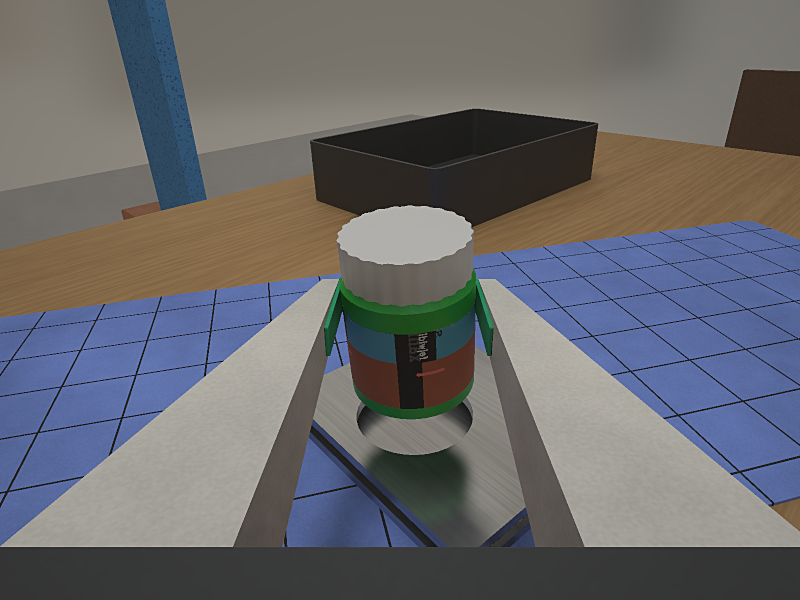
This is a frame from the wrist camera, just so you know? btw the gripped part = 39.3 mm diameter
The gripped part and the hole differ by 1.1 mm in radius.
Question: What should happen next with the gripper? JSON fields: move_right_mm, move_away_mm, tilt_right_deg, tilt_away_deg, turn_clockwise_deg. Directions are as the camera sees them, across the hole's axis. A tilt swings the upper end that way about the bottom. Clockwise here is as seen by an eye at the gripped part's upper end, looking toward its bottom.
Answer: {"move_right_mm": 0.1, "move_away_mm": 6.8, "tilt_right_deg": 1, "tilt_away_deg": 4, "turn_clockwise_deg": 0}
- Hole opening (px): (414, 412)
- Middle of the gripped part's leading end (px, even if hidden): (413, 380)
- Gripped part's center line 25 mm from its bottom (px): (409, 317)
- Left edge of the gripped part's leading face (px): (360, 382)
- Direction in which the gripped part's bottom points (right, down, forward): [0.05, 0.84, 0.54]
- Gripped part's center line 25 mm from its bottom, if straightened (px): (411, 313)
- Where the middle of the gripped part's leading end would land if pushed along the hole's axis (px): (414, 425)
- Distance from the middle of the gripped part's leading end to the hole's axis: 7 mm
